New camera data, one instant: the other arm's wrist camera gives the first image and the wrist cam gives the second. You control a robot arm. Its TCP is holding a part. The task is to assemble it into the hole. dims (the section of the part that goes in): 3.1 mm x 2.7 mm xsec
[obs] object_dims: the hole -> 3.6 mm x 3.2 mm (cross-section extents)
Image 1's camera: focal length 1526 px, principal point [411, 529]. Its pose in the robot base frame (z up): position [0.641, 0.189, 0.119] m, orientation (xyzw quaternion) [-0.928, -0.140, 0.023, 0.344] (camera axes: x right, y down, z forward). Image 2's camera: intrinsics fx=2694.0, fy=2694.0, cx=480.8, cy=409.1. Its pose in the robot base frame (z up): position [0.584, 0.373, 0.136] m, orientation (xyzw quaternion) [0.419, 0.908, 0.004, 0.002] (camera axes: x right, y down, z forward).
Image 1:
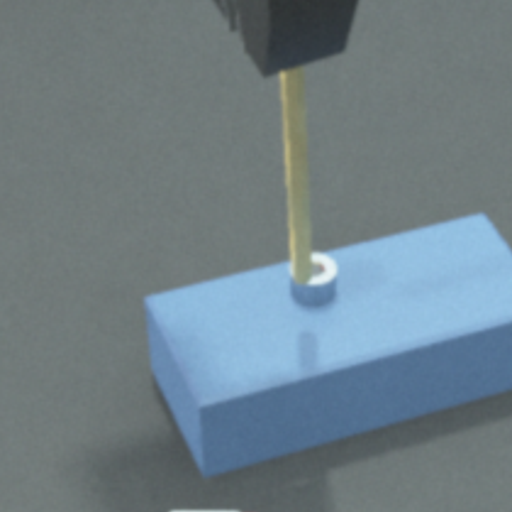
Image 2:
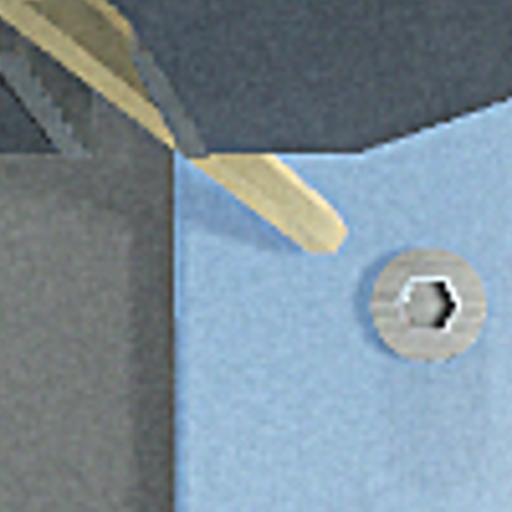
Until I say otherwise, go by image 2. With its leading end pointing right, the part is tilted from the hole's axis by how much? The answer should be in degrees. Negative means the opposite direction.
6
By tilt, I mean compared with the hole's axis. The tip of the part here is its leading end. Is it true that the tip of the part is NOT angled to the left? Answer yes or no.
yes
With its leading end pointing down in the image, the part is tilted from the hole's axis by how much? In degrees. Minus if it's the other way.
4
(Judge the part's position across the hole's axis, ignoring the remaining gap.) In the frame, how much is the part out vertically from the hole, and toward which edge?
4.4 mm, toward the top edge
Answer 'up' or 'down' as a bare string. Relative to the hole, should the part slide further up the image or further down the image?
down
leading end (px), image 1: [302, 278]
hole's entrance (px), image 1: [313, 268]
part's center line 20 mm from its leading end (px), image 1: [297, 181]
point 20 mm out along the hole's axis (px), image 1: [313, 163]
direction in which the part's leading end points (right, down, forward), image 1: [-0.03, 0.55, 0.84]
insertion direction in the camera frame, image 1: [-0.05, 0.64, 0.76]
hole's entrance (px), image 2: [428, 304]
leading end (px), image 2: [323, 232]
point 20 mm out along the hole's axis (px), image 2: [422, 293]
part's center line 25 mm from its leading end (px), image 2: [250, 171]
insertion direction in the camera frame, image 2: [0.00, -0.01, 1.00]
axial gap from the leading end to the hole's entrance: 4.5 mm
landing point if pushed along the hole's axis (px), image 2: [327, 236]
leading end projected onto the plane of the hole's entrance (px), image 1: [302, 301]
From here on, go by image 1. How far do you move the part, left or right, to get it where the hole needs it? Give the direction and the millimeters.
1.6 mm right
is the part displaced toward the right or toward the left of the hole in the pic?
toward the left
